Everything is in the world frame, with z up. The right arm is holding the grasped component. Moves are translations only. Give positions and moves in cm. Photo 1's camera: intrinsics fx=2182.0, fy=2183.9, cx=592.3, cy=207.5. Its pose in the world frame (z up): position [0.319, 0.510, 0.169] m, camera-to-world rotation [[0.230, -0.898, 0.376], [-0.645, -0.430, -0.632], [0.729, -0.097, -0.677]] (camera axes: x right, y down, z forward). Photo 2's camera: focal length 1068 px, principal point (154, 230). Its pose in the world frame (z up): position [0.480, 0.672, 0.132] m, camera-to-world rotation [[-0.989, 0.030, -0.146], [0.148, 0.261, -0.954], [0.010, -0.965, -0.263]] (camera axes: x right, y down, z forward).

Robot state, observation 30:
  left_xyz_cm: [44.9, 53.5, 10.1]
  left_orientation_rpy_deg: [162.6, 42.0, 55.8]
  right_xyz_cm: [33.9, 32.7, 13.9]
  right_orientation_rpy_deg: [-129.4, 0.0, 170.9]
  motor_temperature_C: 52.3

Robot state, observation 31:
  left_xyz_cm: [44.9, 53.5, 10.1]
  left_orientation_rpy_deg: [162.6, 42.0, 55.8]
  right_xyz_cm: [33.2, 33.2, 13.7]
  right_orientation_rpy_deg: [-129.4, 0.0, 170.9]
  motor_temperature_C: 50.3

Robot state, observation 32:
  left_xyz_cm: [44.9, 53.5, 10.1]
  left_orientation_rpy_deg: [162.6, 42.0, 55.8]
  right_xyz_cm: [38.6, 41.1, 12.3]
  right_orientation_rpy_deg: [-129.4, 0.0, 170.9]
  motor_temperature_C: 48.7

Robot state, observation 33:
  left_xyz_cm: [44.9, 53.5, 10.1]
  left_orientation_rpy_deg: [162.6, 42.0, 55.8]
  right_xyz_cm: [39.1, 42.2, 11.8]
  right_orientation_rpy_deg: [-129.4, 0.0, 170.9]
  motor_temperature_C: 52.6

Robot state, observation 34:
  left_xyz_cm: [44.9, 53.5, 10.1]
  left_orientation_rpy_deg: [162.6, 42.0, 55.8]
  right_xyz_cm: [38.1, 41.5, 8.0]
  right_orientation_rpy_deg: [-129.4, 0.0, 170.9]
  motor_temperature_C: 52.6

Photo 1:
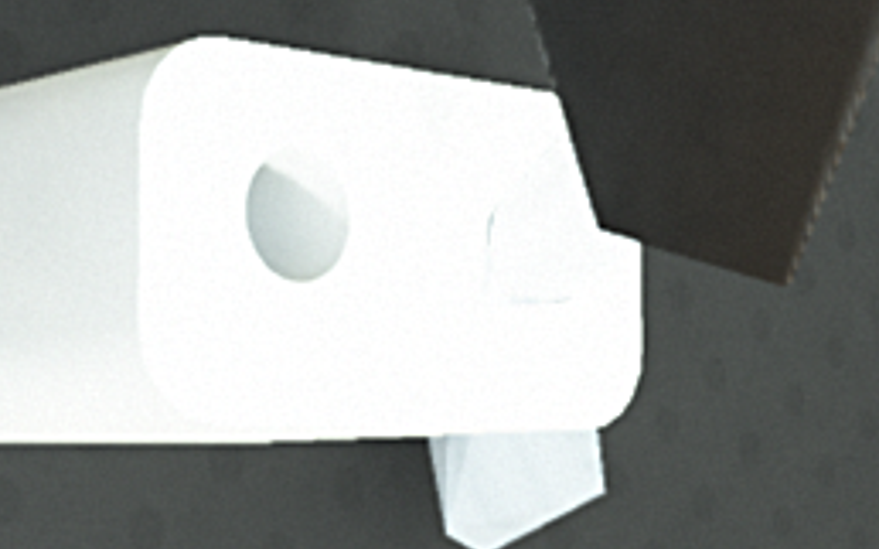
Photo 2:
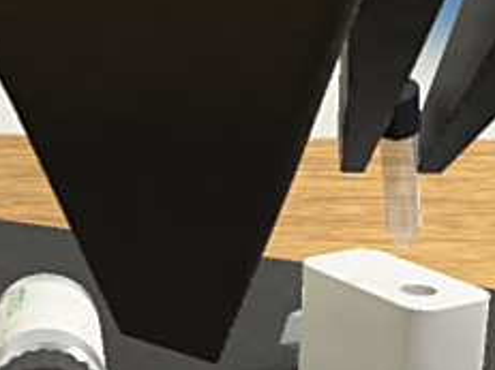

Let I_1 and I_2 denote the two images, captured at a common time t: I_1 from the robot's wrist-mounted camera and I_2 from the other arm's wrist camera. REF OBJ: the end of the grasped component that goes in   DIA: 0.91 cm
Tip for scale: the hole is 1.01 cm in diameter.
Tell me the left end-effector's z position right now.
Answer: 10.1
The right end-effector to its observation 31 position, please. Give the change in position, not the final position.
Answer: [-4.9, -8.3, 5.7]
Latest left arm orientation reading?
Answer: [162.6, 42.0, 55.8]
